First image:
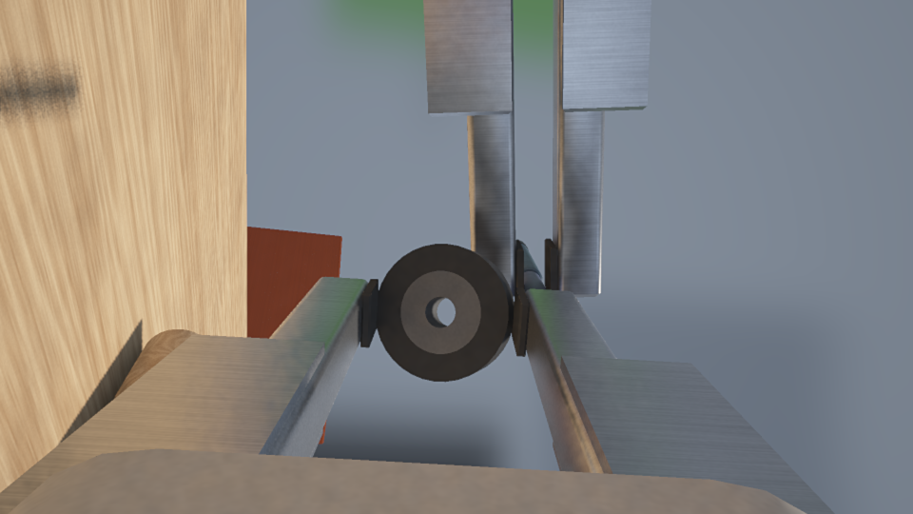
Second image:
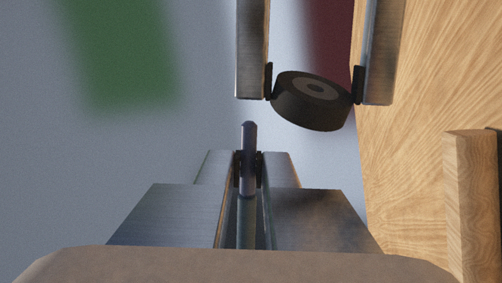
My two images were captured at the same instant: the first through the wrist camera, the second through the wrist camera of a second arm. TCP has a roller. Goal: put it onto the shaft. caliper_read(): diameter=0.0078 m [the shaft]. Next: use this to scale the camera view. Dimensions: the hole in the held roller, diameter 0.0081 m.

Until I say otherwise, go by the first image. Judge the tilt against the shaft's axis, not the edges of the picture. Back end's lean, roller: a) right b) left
b
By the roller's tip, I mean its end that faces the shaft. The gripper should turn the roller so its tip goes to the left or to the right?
So the tip goes to the left.
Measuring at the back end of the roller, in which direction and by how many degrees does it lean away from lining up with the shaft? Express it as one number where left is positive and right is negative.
+9.5°
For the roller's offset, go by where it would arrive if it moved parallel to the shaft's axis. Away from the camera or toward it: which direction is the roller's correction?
Away from the camera.
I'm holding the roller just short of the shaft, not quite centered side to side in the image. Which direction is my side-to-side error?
Leftward.
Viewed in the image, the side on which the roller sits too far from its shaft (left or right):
Left
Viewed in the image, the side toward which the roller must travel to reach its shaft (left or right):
Right
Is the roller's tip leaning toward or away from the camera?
It's leaning away from the camera.
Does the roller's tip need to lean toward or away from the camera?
It needs to lean toward the camera.
